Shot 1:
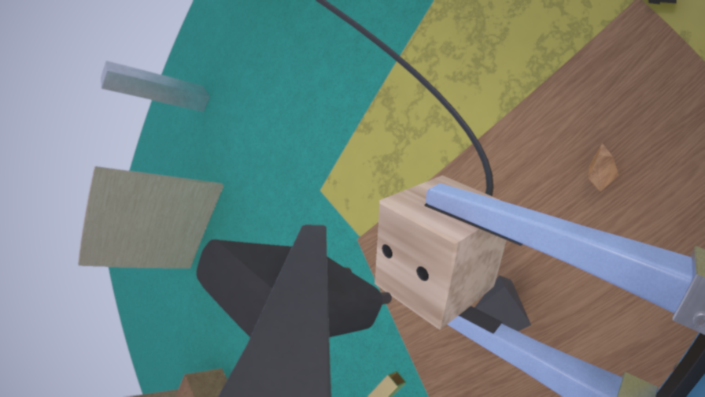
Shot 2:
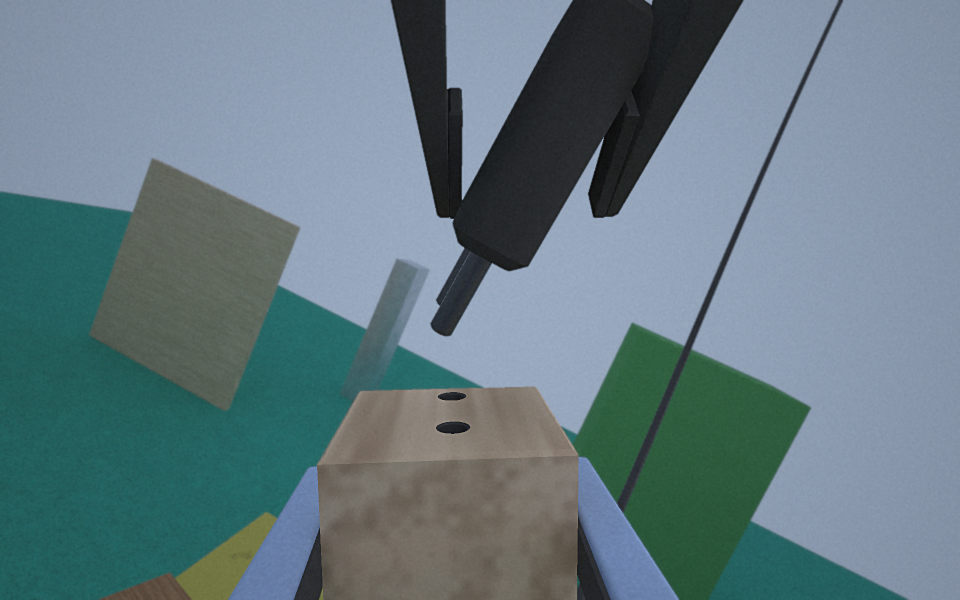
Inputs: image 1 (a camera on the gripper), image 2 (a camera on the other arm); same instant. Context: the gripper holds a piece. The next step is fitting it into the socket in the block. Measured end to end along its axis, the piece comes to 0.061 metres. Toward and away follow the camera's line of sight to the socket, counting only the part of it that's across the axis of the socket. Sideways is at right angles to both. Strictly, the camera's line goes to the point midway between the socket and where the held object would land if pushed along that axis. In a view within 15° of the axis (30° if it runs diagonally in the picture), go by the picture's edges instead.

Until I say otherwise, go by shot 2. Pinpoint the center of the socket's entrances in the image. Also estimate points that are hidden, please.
[452, 410]
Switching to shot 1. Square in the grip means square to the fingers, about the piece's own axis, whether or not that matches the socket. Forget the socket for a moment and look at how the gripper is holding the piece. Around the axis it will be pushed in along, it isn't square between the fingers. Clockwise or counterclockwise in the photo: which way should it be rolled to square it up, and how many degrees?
counterclockwise, 2 degrees
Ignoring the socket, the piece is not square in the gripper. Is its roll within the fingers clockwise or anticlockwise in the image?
Clockwise
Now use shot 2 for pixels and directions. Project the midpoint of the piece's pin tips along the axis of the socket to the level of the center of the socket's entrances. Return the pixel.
[443, 409]
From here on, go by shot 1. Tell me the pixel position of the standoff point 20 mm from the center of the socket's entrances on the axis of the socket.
[365, 283]
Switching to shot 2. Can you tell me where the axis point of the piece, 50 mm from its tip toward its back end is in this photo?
[573, 81]
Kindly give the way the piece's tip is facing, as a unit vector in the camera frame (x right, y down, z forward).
[-0.49, 0.85, 0.18]
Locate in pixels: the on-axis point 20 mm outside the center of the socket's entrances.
[450, 311]
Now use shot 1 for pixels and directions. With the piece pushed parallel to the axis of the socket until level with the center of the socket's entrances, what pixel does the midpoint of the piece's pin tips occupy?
[402, 265]
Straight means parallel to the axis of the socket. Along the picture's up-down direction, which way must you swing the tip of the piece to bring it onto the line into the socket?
Upward
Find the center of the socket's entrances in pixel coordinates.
[404, 262]
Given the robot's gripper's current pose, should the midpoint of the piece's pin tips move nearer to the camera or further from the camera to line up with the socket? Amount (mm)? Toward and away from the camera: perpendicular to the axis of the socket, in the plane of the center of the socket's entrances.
Nearer, 1.7 mm
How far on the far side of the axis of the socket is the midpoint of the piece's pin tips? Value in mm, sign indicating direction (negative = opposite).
+1.7
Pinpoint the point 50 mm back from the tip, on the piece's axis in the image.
[261, 289]
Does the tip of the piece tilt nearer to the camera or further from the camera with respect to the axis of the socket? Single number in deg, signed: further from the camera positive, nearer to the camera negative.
+27
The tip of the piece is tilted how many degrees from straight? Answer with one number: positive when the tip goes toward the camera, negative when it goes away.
-27°
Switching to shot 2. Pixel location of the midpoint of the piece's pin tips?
[441, 317]
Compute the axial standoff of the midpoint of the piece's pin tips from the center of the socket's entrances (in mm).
18.7 mm
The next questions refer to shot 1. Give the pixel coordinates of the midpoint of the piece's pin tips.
[366, 285]
